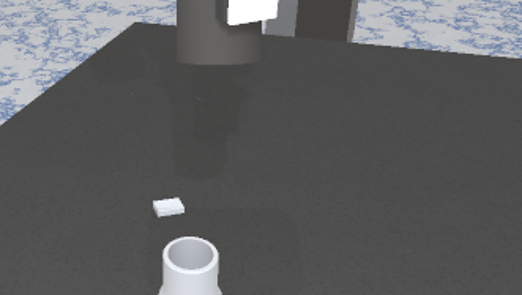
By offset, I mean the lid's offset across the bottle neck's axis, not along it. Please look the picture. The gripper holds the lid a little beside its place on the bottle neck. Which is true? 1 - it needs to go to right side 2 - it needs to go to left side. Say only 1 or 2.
2

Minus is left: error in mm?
10 mm

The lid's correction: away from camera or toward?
Toward the camera.

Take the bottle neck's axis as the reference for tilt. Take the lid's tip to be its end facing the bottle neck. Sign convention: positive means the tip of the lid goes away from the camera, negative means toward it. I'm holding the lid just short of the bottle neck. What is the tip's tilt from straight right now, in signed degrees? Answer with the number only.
-18

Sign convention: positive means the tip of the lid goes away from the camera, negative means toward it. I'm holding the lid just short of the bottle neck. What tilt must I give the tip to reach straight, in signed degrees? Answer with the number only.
18
